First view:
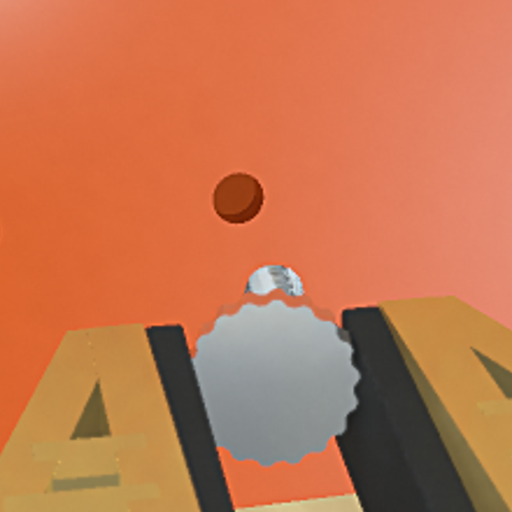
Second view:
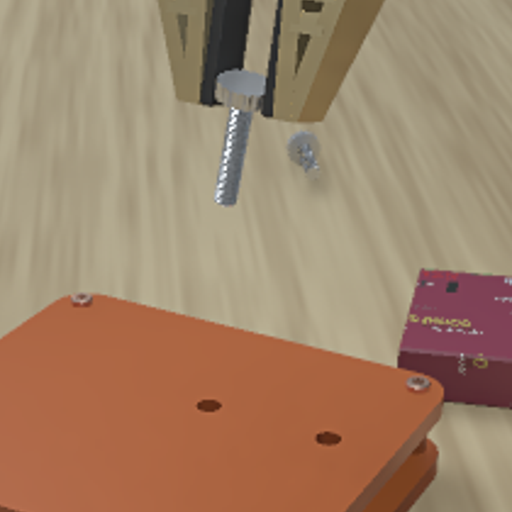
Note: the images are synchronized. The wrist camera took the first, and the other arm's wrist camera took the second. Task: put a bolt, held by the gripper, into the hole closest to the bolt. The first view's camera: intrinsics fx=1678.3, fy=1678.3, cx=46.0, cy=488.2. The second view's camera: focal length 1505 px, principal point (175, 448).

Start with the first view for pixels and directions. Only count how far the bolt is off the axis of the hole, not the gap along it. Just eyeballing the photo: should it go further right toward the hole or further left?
It should go further right.

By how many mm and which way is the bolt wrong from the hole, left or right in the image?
5 mm left

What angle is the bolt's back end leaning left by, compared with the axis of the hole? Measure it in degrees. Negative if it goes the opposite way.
11

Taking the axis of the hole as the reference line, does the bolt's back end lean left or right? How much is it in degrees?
Left, 11°

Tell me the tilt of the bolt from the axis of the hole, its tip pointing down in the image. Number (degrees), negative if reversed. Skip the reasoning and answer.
0
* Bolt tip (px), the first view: (273, 292)
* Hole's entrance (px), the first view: (238, 198)
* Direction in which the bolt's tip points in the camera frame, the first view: [0.13, -0.35, 0.93]
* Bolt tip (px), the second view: (225, 201)
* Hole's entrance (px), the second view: (209, 405)
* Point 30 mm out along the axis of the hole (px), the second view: (208, 257)
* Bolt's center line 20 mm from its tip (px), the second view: (244, 91)
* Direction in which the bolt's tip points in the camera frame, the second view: [-0.14, 0.78, 0.62]
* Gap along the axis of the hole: 42 mm
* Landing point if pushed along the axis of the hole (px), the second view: (224, 417)
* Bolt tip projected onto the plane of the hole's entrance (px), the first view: (186, 178)

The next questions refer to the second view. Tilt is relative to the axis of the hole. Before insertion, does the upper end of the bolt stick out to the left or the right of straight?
right

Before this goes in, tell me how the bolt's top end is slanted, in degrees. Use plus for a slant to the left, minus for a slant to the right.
-9°
